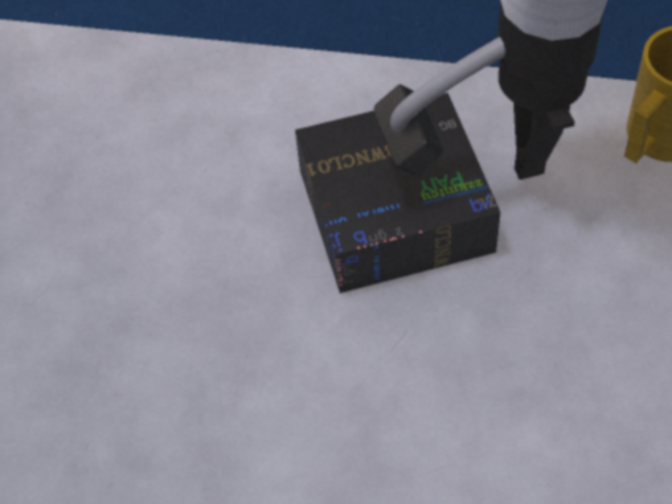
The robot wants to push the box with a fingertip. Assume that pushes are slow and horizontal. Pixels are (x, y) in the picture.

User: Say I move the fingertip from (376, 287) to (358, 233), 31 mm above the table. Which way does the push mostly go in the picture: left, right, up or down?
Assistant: up

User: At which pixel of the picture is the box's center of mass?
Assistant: (395, 190)

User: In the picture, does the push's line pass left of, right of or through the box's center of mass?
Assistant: Left of it

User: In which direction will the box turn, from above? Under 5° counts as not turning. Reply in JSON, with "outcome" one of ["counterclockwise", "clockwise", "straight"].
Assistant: {"outcome": "clockwise"}
